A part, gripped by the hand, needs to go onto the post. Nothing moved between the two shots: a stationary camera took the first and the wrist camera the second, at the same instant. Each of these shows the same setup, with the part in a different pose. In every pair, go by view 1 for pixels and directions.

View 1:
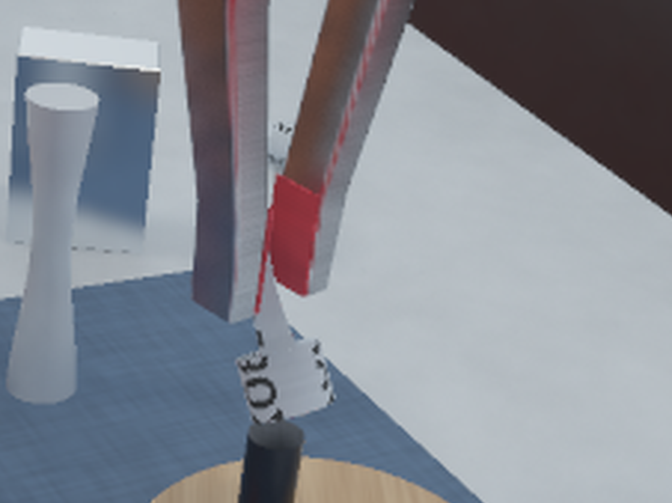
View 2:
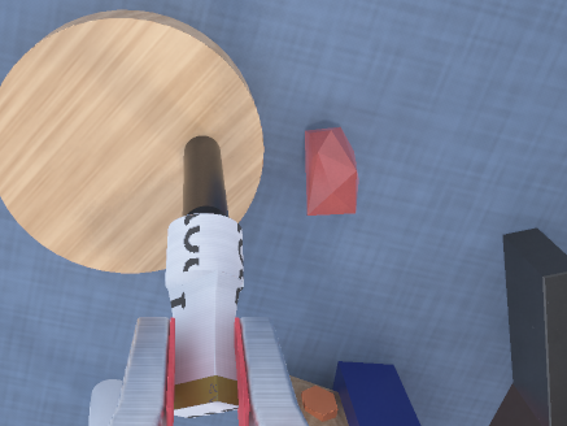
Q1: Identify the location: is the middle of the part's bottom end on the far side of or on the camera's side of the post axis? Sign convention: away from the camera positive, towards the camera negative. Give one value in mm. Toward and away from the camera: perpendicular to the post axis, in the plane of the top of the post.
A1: -2.3

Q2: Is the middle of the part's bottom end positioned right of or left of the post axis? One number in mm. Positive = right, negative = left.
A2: 3.6

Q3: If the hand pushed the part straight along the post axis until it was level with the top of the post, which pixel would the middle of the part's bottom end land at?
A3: x=289, y=440

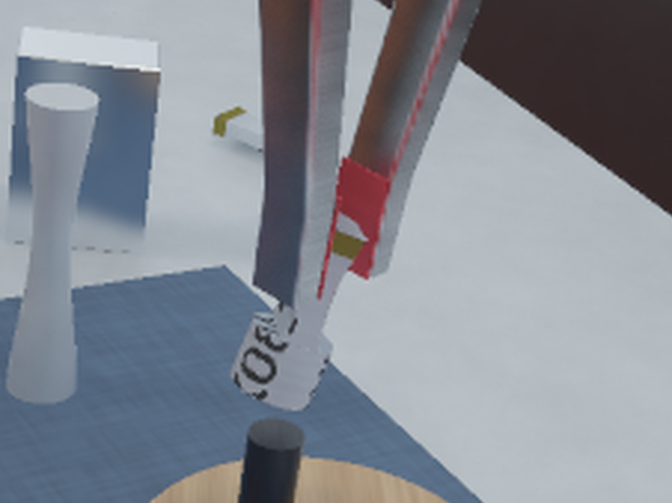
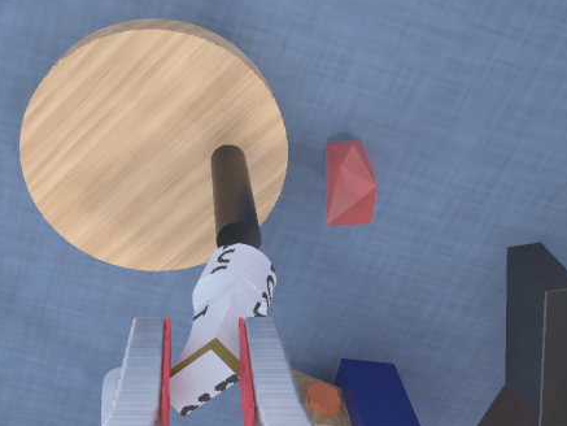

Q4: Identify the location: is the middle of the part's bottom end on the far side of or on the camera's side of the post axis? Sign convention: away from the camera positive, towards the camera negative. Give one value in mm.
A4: 2.7

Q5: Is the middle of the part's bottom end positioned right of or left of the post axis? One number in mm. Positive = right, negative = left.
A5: -3.6

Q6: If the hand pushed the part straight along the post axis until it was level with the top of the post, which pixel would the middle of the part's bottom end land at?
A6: x=263, y=426

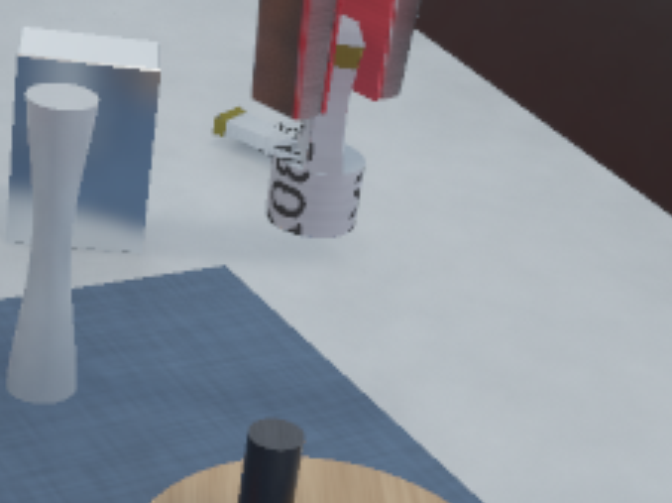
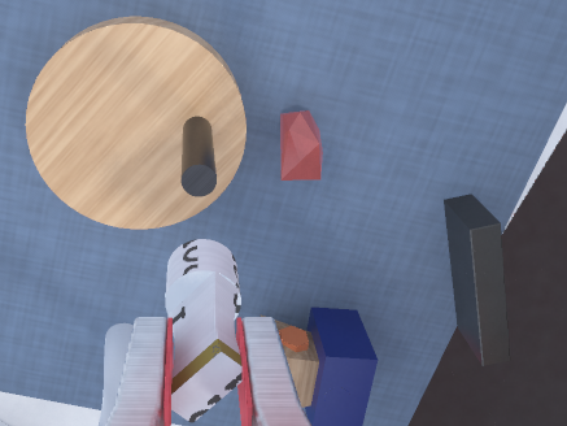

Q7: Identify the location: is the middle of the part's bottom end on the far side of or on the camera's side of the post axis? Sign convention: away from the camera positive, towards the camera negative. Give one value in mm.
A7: 0.0

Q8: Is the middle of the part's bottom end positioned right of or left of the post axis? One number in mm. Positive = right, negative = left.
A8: 0.0

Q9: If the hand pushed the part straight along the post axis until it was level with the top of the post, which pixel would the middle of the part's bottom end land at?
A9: x=276, y=434

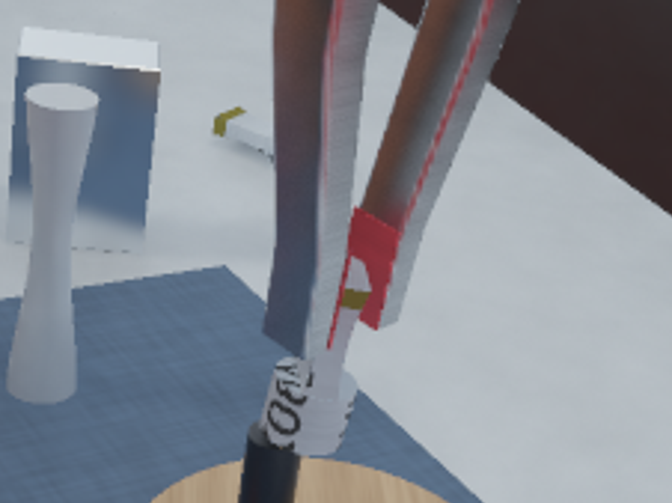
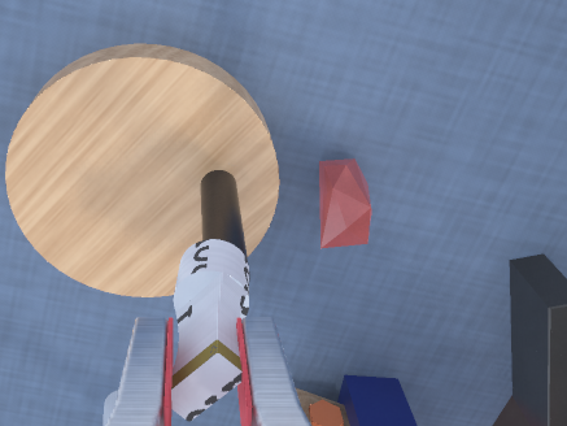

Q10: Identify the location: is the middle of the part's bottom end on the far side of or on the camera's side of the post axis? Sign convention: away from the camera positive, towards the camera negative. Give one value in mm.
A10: 0.2

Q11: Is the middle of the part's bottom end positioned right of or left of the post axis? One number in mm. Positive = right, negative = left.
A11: 6.2

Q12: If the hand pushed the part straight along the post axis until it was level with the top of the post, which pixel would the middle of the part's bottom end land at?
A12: x=300, y=437

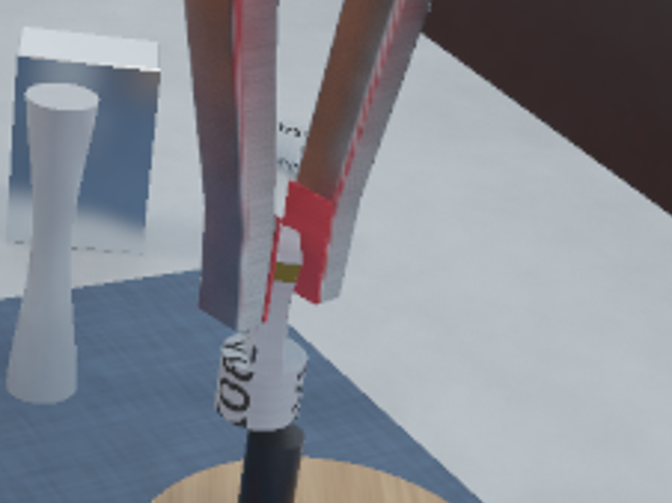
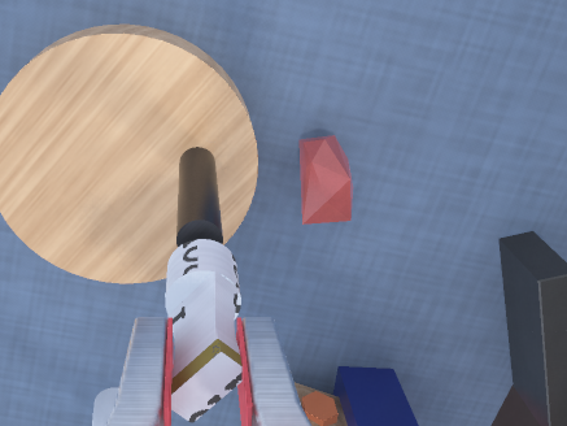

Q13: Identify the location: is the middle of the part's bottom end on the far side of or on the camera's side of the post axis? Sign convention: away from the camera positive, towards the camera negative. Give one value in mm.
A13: 4.5

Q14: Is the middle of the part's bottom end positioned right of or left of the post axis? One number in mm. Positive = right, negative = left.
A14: -6.1

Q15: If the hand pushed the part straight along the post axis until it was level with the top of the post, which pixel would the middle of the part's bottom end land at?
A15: x=254, y=421

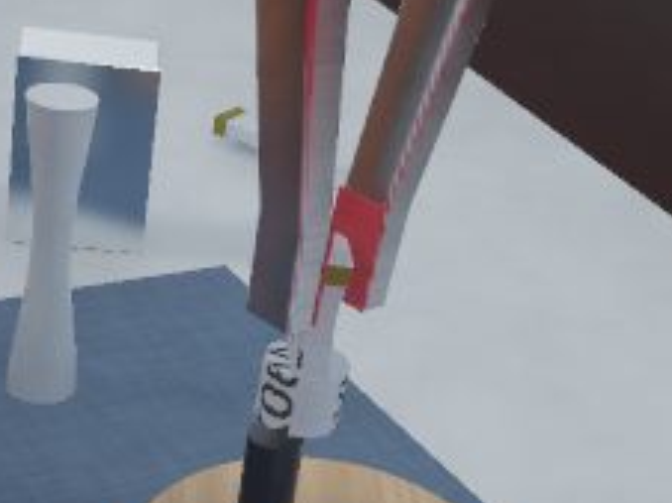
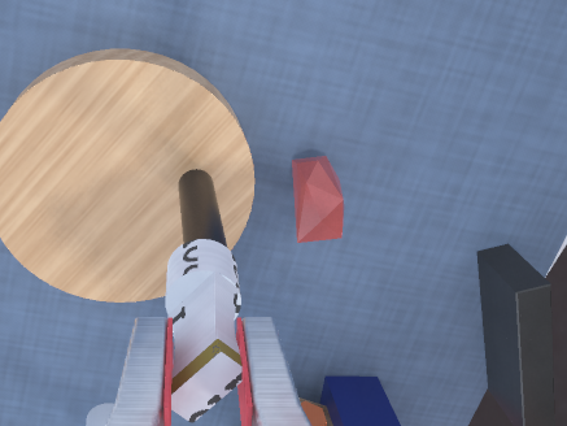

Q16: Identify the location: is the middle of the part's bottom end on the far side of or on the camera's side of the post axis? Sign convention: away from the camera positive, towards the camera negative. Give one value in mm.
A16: -0.2

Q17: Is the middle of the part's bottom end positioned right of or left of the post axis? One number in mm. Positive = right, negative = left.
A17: 4.3

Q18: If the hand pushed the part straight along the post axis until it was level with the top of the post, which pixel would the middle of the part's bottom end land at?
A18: x=292, y=437
